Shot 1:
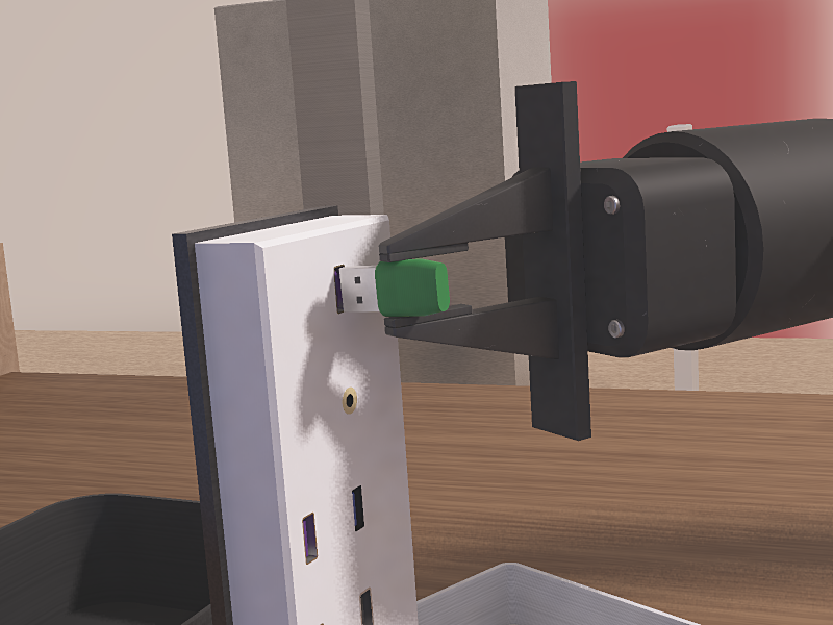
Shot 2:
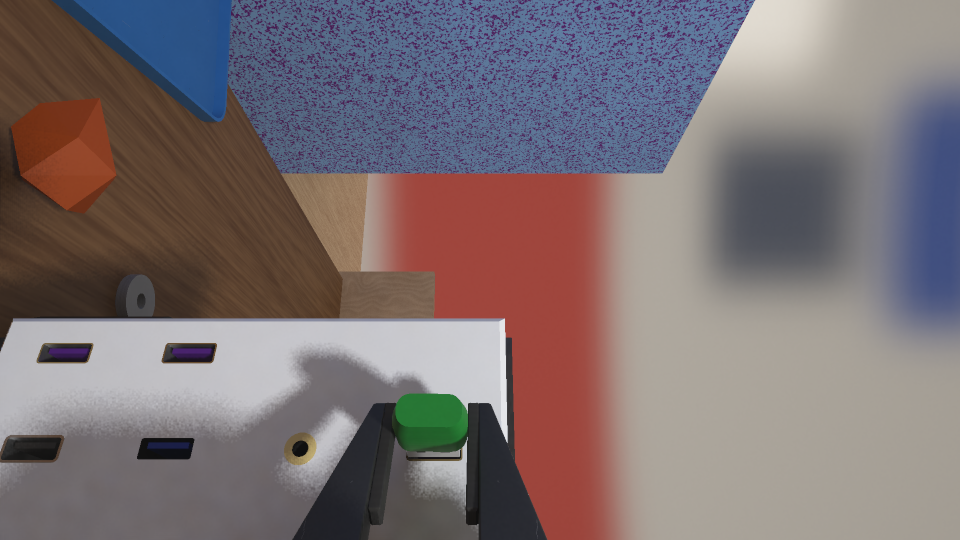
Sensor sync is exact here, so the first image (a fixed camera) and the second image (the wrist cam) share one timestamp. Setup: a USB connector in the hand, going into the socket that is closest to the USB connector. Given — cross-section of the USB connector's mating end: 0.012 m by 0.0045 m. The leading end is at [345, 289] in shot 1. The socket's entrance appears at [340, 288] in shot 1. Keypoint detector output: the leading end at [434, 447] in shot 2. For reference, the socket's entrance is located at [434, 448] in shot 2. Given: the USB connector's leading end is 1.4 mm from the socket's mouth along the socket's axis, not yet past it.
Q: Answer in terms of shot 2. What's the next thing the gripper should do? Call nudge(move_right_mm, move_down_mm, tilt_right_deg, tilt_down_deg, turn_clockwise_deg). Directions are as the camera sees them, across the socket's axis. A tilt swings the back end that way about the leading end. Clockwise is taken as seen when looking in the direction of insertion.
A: nudge(0.0, 0.0, -2, 0, 0)
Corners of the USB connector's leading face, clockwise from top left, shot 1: [338, 268], [347, 265], [351, 309], [343, 312]
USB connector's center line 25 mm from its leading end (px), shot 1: [426, 287]
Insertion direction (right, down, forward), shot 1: [-0.87, -0.03, 0.50]
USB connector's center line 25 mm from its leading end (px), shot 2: [429, 417]
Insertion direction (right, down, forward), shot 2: [0.00, 0.49, 0.87]
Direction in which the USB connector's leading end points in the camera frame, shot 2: [-0.03, 0.48, 0.87]
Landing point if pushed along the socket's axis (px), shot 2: [434, 448]
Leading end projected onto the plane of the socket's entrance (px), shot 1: [340, 289]
